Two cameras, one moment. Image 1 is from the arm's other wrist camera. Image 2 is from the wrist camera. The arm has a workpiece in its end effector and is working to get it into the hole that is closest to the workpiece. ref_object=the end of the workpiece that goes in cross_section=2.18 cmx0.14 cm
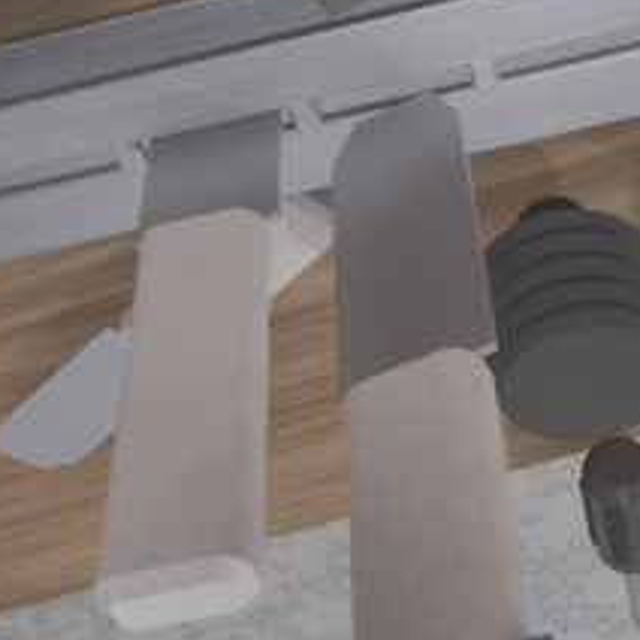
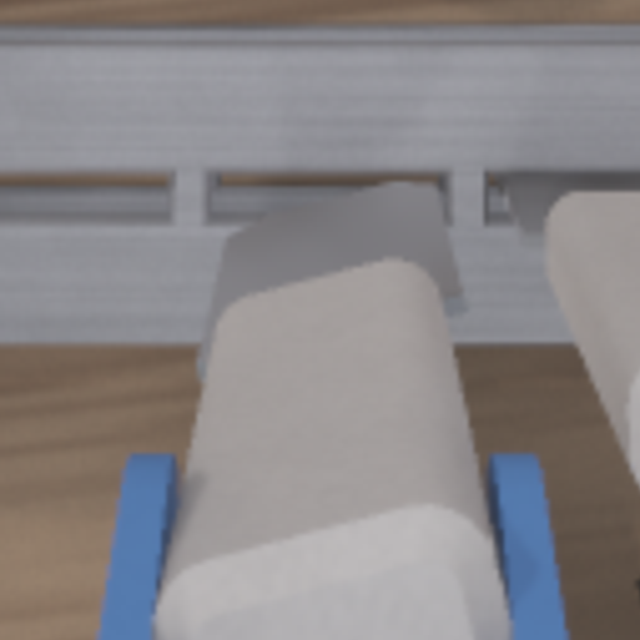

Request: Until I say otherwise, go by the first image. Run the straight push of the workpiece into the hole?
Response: No. Turn the workpiece 14° clockwise, as seen from its back end. Then slide it straight in.
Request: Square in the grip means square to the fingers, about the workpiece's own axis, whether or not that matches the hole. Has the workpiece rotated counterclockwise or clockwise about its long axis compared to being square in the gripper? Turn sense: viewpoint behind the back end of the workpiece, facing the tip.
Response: Counterclockwise
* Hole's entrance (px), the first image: (394, 97)
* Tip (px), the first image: (393, 108)
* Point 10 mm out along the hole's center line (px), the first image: (397, 138)
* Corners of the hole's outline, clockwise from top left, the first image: (313, 103), (467, 67), (473, 90), (321, 125)
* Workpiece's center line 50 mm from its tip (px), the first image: (416, 362)
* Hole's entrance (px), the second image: (329, 197)
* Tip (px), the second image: (332, 201)
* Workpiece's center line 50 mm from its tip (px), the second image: (332, 330)
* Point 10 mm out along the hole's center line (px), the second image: (329, 218)
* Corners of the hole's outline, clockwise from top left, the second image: (210, 174), (447, 174), (448, 221), (210, 221)
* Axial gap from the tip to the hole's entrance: 2.6 mm
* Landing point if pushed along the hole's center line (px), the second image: (332, 196)
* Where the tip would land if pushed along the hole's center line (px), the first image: (392, 98)
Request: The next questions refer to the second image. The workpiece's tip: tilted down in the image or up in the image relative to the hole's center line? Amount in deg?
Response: 0°
